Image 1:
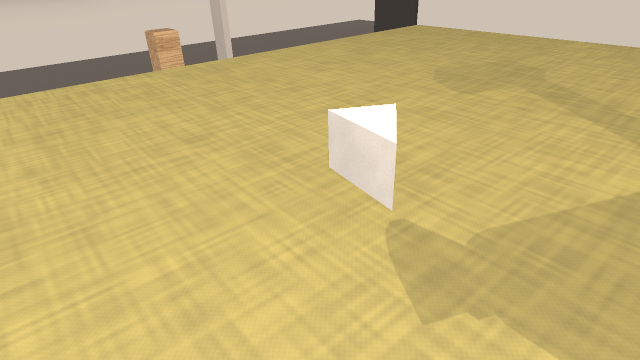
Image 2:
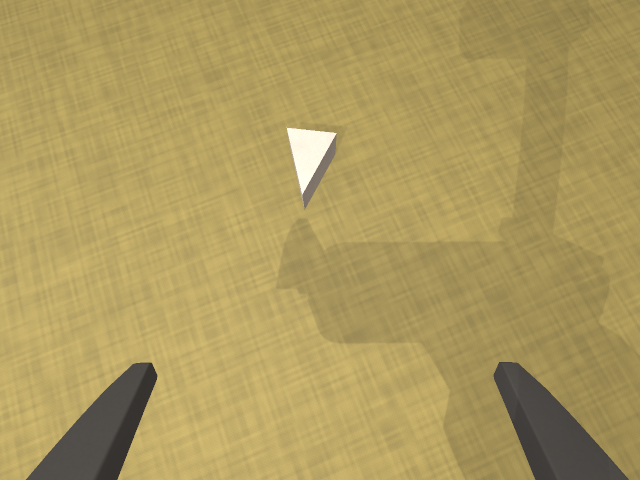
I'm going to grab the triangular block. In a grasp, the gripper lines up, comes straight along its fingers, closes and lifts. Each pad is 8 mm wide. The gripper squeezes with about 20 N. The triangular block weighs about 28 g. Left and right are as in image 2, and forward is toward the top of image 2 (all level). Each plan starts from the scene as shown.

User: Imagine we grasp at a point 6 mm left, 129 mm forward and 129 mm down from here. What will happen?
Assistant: It's held firmly, and lifts cleanly.

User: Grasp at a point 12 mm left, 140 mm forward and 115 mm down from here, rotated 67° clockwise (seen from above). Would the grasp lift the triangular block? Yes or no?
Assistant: No

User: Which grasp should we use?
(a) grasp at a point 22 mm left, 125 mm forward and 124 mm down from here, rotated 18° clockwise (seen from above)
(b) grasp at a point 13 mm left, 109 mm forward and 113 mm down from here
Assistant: (a)

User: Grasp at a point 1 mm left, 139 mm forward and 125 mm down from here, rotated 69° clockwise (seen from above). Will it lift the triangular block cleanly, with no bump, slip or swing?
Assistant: No

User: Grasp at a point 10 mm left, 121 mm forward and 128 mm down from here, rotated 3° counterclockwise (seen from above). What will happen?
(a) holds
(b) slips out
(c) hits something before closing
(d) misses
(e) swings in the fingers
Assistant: a

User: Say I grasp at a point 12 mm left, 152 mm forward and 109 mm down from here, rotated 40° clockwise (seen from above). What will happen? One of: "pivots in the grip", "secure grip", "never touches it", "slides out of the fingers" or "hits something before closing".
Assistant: never touches it

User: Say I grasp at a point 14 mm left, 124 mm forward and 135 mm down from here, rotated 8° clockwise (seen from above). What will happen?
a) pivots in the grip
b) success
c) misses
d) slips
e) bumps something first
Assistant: b

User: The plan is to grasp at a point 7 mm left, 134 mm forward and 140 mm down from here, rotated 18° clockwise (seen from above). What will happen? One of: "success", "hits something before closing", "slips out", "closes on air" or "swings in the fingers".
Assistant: success

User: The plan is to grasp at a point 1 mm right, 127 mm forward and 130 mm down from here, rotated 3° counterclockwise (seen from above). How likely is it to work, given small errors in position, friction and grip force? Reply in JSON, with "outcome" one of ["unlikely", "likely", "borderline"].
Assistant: {"outcome": "likely"}
